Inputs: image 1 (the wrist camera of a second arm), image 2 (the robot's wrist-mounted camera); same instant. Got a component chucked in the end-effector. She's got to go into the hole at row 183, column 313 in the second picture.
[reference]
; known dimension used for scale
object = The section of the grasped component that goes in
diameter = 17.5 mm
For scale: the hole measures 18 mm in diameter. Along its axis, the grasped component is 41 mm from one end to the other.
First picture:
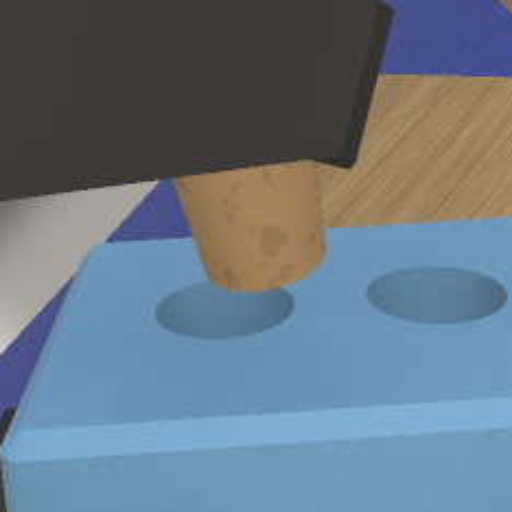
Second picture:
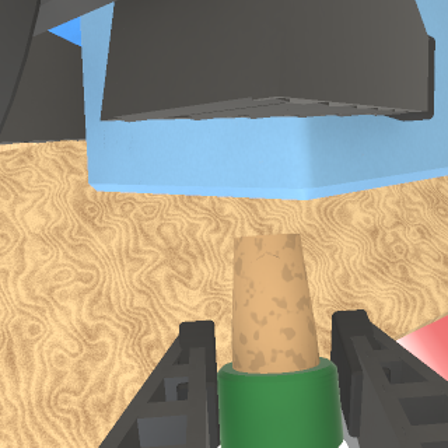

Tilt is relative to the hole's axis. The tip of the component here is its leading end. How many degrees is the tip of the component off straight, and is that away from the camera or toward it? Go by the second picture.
11°, away from the camera

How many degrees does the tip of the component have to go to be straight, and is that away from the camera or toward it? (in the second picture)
11°, toward the camera

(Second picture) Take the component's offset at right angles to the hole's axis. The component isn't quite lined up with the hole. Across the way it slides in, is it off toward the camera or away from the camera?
toward

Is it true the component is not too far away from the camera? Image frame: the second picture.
Yes

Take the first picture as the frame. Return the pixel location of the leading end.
(265, 257)

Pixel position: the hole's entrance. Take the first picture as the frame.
(225, 306)

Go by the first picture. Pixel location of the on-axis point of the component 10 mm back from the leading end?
(248, 180)

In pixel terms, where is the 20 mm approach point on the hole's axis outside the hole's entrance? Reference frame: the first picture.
(215, 156)

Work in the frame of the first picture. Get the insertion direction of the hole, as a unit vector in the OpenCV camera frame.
[0.05, 0.98, 0.19]

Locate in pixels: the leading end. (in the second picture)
(266, 235)

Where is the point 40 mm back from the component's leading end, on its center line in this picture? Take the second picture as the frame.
(281, 441)

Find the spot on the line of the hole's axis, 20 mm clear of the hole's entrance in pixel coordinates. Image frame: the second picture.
(320, 274)

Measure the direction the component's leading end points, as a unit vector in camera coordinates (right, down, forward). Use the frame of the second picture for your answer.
[-0.06, -0.97, 0.25]

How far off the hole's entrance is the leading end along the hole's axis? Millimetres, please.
10.3 mm

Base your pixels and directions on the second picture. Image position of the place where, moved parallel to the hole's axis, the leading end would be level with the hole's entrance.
(263, 187)

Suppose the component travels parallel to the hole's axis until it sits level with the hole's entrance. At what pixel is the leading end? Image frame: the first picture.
(270, 341)

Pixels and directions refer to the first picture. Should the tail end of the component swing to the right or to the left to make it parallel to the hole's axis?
Right
